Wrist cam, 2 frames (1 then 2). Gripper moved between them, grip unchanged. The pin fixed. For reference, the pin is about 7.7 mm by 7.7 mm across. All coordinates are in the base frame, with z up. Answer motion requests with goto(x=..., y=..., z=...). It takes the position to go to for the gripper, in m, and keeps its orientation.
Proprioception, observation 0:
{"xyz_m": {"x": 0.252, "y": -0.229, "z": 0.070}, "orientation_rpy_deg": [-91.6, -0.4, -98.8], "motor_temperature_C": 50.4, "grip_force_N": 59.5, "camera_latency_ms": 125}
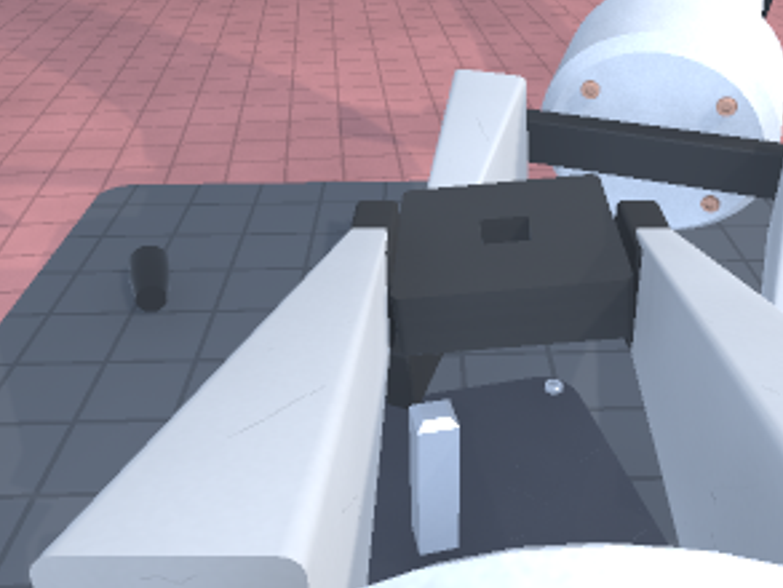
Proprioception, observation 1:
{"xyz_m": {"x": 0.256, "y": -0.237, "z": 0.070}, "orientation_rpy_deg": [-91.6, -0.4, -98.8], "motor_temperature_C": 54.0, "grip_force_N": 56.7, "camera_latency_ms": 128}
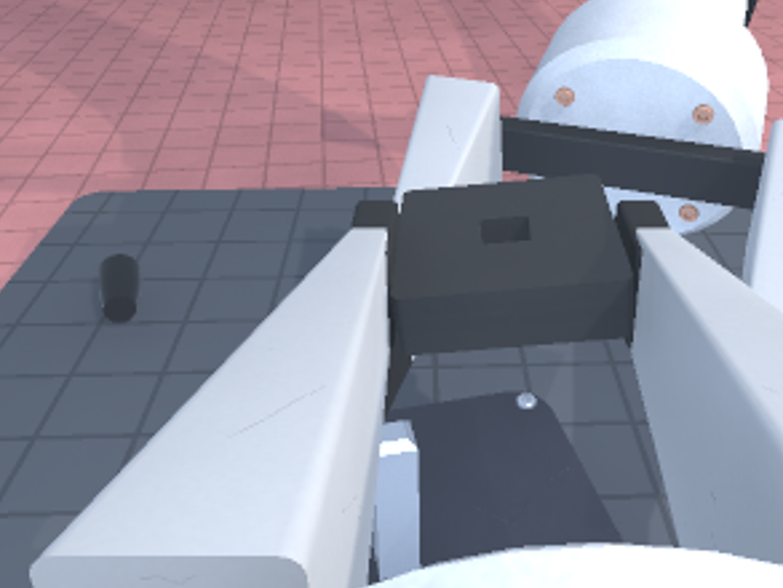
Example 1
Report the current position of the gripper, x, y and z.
{"x": 0.256, "y": -0.237, "z": 0.070}
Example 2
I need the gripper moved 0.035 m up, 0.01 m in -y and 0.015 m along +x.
goto(x=0.271, y=-0.247, z=0.105)
